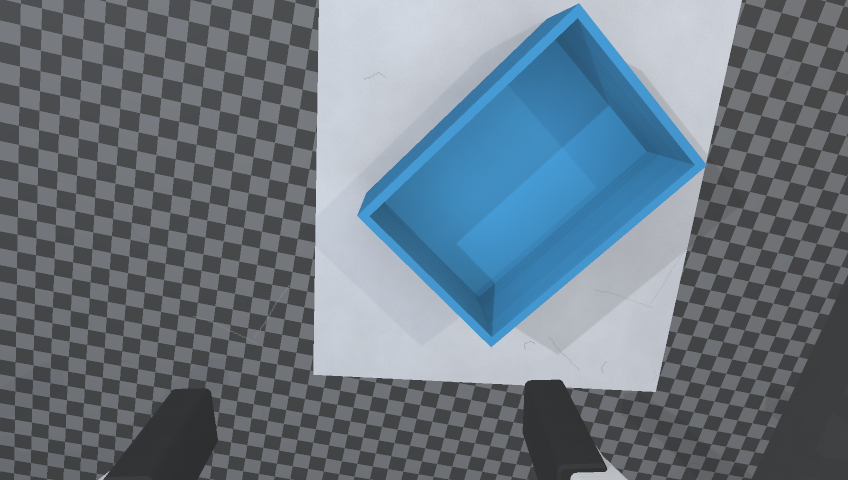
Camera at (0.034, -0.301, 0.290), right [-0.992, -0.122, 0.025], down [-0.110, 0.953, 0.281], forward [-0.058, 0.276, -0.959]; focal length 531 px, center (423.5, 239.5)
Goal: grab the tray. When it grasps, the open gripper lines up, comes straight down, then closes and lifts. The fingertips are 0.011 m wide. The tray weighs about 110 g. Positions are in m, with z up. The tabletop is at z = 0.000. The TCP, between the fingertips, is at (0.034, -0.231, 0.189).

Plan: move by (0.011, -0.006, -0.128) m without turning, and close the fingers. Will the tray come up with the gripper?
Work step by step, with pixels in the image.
Open fingertips: (291, 228) and (442, 225)
Their height above the table: 0.061 m
Way in: clear.
Between the pads: nothing. They close 0.007 m short of it.
Answer: No
